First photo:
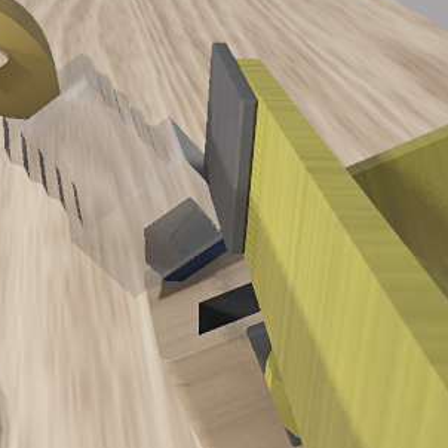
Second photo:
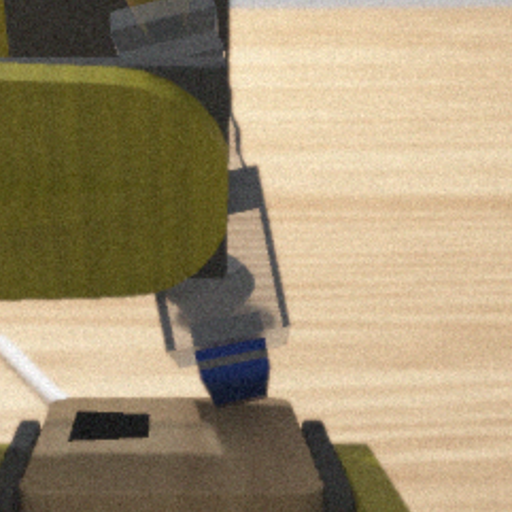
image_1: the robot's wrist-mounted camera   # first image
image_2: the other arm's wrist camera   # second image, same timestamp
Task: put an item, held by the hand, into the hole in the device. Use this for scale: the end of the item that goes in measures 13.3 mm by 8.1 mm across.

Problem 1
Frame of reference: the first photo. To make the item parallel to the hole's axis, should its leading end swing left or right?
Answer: left
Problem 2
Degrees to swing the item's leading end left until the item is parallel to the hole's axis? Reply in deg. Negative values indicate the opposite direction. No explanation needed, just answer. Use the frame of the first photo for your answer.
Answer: 16.9
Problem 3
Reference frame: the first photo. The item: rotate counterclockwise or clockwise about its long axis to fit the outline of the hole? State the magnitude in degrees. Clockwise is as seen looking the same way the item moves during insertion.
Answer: 2.5° counterclockwise
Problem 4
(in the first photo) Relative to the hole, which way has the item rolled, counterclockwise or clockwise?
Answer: clockwise
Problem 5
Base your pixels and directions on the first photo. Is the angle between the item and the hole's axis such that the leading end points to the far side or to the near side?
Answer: far side
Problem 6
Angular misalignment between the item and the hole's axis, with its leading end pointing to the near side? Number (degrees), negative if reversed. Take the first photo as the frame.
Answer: -11.5
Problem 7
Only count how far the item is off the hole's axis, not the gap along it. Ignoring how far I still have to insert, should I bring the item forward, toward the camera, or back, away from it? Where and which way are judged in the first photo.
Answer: I should bring it forward.
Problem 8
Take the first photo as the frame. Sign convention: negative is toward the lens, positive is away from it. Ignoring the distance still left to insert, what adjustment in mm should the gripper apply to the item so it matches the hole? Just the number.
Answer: -15.3
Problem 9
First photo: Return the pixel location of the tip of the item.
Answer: (200, 255)
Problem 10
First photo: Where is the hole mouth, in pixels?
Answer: (234, 304)
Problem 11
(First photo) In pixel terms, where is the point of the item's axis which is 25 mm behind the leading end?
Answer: (117, 174)
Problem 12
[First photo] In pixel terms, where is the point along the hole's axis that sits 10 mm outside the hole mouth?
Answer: (213, 256)
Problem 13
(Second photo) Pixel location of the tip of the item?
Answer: (241, 401)
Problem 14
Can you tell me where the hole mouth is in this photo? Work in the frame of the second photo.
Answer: (111, 425)
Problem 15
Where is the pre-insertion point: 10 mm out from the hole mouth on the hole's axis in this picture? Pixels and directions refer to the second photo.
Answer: (109, 339)
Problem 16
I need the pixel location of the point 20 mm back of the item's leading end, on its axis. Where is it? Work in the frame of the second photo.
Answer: (207, 234)
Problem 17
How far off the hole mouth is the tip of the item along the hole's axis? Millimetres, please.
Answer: 2.2 mm
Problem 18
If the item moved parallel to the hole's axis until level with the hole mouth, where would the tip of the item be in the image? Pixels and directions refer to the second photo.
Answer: (241, 419)
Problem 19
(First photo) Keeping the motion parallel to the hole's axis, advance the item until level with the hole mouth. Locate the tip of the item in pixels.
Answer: (204, 265)
